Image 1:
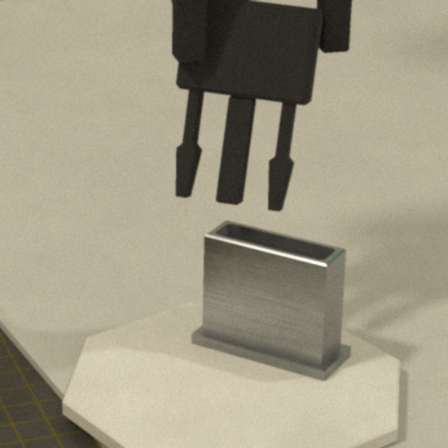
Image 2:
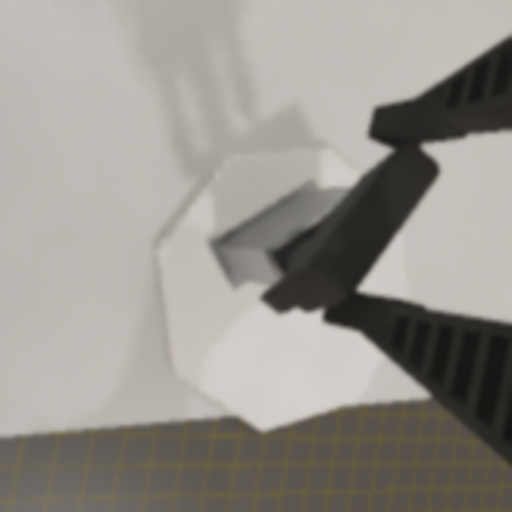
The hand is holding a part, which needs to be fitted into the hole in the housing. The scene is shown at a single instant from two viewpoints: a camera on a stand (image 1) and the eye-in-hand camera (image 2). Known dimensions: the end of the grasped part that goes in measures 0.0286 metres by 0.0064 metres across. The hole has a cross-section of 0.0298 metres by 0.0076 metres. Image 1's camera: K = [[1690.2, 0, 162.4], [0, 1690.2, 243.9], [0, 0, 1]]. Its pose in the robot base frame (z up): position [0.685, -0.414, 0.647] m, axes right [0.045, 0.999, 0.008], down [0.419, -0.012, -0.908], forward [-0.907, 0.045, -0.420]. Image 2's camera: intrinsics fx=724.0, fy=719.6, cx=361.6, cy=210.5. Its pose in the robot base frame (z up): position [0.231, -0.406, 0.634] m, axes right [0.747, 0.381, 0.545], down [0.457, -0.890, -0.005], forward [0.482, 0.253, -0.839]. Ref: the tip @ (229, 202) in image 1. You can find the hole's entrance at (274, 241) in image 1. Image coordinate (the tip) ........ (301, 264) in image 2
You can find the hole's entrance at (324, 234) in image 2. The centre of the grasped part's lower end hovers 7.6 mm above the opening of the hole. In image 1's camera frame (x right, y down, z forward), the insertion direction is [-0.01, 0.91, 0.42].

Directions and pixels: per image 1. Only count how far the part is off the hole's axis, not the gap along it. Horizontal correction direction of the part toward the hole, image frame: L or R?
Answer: R
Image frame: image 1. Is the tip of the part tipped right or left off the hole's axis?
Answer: Left
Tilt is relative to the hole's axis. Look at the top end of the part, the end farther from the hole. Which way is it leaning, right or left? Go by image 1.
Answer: Right
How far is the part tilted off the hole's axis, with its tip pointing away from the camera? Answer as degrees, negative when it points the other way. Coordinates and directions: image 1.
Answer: -17
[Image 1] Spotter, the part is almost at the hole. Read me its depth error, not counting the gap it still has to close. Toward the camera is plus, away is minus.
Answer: -5.1 mm
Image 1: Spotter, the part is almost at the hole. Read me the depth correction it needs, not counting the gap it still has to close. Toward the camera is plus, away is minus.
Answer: +5.1 mm
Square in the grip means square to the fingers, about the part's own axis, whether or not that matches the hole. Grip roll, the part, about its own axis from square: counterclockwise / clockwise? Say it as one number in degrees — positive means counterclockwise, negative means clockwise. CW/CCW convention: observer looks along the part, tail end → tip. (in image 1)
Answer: -25
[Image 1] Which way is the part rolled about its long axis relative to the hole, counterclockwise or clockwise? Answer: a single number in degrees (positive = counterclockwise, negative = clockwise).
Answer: 17
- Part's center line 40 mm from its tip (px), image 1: (250, 38)
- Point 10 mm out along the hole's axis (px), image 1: (276, 203)
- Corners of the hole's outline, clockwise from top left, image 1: (213, 233), (228, 222), (337, 249), (323, 260)
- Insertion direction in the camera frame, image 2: [-0.54, 0.01, 0.84]
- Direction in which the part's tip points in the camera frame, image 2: [-0.36, 0.25, 0.90]
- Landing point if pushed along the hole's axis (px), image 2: (286, 263)
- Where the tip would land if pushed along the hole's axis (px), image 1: (228, 231)
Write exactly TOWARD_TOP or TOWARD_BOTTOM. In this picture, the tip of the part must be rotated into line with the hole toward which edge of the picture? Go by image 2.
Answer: TOWARD_TOP
